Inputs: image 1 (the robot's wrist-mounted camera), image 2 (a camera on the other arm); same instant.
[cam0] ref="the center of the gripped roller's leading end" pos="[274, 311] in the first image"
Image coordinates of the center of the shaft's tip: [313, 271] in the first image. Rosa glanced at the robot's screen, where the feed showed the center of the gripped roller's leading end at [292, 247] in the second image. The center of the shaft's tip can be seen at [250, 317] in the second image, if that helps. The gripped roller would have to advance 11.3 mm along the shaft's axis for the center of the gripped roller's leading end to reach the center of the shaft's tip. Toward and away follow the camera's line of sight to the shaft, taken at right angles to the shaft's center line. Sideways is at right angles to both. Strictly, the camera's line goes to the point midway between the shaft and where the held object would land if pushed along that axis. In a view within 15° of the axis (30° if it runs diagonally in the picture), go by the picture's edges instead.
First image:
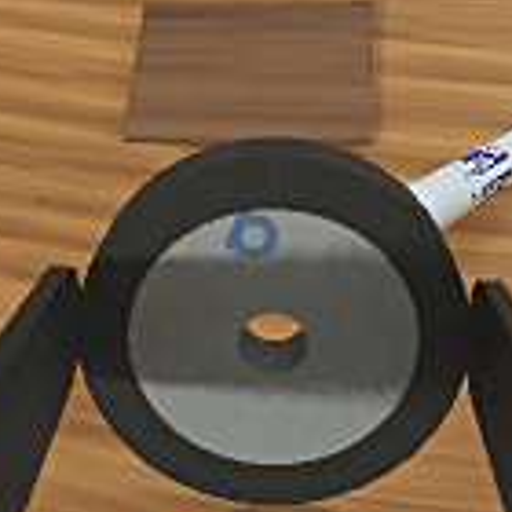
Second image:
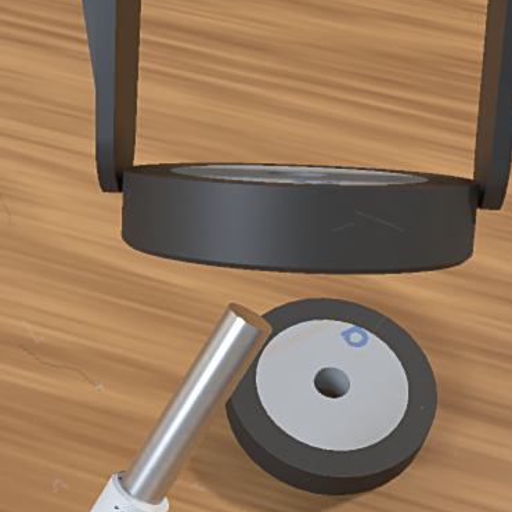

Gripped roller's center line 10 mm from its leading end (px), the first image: [273, 342]
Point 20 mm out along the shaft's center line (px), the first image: [240, 310]
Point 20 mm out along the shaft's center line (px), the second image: [325, 198]
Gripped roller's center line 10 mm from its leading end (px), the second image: [296, 176]
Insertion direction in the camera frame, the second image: [-0.47, 0.82, 0.32]
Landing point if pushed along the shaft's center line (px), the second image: [251, 312]
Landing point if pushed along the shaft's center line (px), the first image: [313, 289]
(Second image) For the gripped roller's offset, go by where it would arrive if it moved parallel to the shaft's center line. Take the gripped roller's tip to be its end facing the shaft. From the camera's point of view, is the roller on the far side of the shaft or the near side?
The far side
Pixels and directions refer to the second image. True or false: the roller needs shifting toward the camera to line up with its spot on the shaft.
True
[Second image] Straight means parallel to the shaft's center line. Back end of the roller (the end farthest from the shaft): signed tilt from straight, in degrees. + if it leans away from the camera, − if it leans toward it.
2°
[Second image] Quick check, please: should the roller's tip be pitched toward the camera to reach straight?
No
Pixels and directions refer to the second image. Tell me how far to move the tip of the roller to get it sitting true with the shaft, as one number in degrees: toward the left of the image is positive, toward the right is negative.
28°
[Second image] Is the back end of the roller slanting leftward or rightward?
It slants leftward.
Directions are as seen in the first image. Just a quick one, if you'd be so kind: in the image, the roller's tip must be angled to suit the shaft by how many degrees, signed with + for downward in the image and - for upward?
+19°
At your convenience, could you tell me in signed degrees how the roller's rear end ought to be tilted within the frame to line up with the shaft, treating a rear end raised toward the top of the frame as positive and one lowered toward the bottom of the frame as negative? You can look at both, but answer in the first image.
+19°
